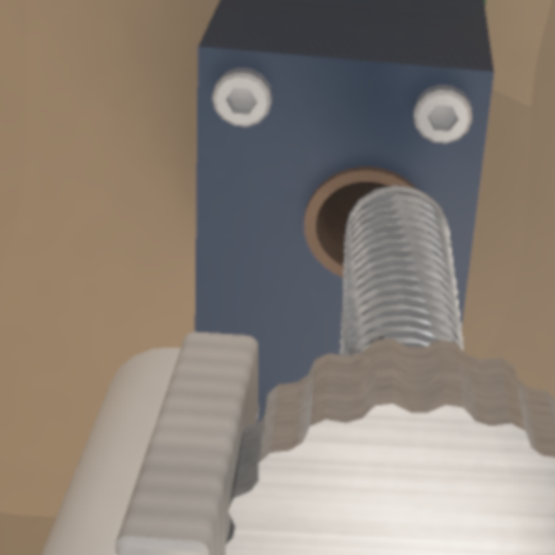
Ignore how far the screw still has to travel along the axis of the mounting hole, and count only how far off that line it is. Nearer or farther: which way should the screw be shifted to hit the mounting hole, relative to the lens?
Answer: Farther
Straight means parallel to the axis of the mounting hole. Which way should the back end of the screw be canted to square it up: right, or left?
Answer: It should be canted left.
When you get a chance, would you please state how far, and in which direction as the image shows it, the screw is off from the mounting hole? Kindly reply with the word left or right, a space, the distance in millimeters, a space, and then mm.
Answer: right 3.6 mm
